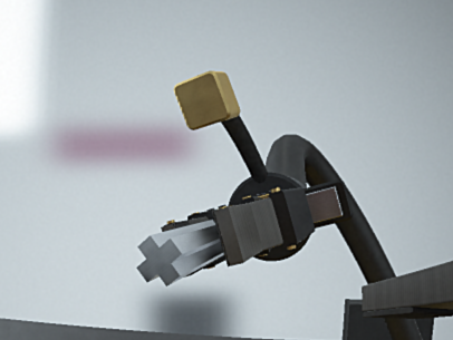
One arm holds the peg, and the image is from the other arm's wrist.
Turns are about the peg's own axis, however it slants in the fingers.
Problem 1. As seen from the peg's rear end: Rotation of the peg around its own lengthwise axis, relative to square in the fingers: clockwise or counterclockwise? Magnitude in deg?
clockwise, 22°

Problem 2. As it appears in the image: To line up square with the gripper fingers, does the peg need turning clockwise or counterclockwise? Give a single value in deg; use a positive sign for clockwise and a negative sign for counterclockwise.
22
